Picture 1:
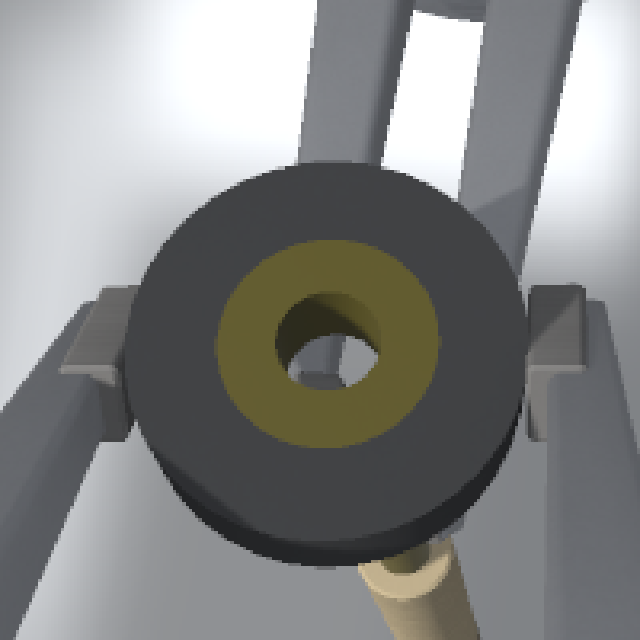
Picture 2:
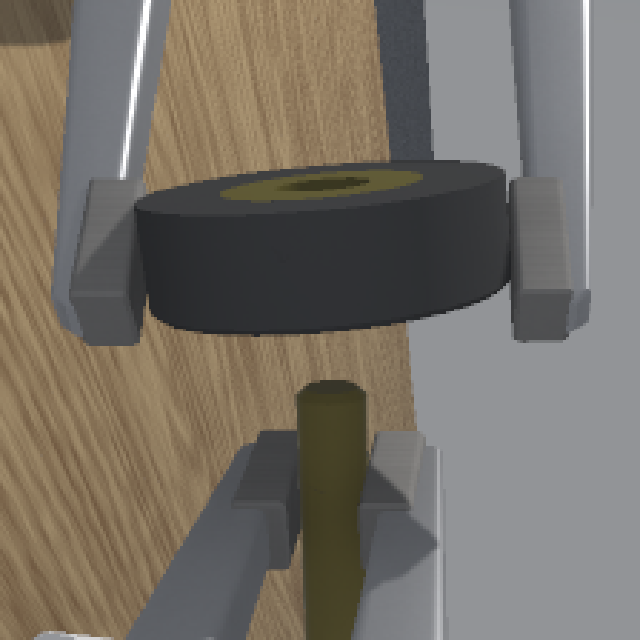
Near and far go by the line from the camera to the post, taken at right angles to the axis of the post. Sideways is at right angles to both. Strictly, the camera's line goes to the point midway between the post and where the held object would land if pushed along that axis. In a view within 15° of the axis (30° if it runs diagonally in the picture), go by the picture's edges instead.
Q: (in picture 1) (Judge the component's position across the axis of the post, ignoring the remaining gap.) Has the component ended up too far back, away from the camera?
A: Yes
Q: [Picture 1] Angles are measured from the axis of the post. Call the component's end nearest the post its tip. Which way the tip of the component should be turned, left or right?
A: It should be turned to the right.
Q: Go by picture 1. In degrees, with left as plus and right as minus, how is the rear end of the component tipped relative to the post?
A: -4°
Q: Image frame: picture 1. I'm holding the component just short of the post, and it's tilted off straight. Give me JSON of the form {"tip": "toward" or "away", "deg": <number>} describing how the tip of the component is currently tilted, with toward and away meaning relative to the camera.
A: {"tip": "away", "deg": 2}
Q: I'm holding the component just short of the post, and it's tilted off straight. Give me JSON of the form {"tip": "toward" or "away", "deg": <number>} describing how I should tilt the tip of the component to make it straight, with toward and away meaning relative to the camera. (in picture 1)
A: {"tip": "toward", "deg": 2}
